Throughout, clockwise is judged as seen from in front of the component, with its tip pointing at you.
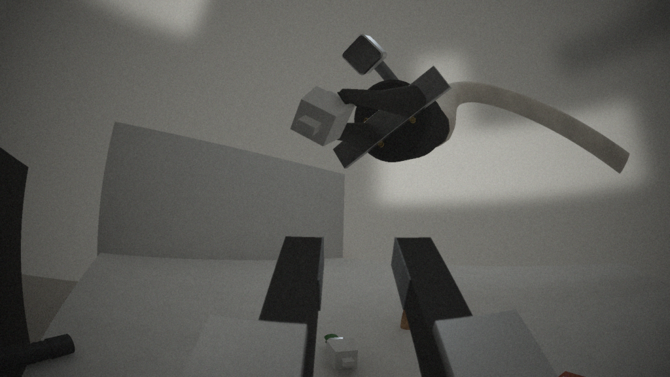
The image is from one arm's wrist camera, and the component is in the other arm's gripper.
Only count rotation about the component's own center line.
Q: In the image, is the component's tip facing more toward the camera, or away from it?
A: toward

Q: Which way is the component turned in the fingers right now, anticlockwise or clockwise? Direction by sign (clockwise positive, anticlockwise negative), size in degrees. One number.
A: -21

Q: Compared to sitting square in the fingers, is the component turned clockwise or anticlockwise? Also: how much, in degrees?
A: 21° anticlockwise
